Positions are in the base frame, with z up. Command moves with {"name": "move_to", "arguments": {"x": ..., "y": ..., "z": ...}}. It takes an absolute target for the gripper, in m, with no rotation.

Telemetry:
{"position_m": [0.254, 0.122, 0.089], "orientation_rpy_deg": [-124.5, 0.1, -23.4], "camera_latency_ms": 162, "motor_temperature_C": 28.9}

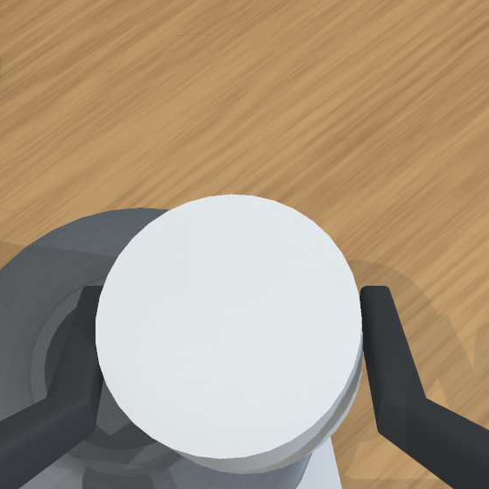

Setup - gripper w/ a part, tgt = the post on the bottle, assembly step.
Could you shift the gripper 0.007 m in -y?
{"name": "move_to", "arguments": {"x": 0.254, "y": 0.115, "z": 0.089}}
